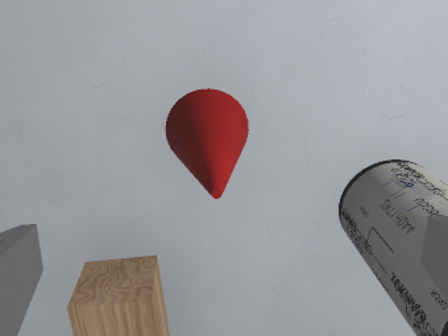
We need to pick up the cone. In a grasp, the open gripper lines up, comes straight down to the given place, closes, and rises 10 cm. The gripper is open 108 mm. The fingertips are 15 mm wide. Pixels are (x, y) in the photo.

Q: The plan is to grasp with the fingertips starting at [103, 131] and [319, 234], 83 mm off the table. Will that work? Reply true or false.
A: true
